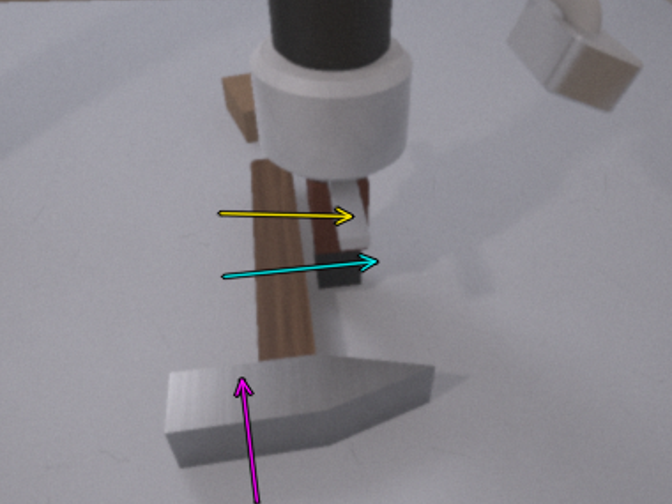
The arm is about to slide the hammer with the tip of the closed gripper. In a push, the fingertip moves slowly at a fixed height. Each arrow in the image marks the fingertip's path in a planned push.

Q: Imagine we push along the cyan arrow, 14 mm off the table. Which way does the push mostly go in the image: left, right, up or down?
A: right

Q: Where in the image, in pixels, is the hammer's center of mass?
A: [282, 389]

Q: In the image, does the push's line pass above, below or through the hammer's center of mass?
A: Above it

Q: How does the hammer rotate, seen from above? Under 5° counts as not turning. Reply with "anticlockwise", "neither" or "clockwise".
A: clockwise
